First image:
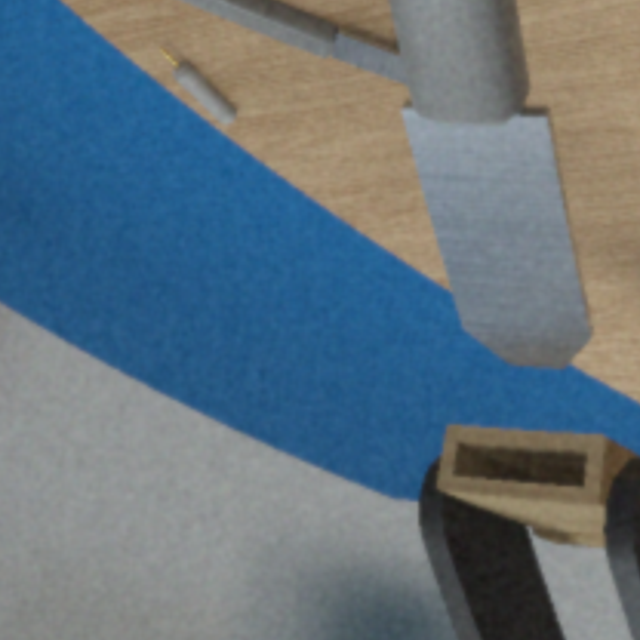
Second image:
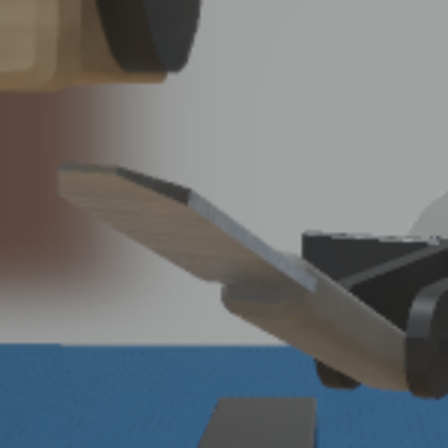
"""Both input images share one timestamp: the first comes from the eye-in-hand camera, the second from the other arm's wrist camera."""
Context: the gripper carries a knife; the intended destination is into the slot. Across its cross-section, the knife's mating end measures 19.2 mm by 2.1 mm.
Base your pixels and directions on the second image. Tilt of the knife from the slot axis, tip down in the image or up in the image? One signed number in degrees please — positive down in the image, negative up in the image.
-22
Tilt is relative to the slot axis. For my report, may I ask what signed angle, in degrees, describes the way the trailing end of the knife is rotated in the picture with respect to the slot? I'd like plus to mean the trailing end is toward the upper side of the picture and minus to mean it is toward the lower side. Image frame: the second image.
-22°
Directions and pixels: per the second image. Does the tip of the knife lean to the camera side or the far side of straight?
It leans to the far side, by 16°.
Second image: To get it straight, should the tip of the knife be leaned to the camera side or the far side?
Lean it 16° to the camera side.
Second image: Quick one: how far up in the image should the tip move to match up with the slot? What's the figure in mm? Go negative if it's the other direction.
14.8
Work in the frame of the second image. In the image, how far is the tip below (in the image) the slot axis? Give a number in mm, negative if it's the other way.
14.8
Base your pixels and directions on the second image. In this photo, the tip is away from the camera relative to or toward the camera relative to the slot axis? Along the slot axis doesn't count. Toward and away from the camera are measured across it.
Toward
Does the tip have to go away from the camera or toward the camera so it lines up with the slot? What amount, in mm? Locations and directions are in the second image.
3.7 mm away
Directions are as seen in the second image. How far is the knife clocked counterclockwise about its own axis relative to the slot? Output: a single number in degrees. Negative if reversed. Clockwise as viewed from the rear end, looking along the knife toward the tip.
6
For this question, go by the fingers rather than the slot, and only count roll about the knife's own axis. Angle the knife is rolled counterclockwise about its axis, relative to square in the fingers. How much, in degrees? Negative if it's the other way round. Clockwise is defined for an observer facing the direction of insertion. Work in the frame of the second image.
1
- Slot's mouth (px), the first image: (518, 463)
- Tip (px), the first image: (537, 364)
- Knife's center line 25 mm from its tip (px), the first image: (506, 245)
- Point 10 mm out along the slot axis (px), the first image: (482, 446)
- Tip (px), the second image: (87, 168)
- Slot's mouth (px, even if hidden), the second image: (50, 37)
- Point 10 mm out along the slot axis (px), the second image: (81, 42)
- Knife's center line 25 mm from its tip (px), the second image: (186, 234)
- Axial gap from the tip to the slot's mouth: 3.7 mm
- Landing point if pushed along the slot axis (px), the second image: (76, 170)
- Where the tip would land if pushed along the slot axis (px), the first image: (549, 372)
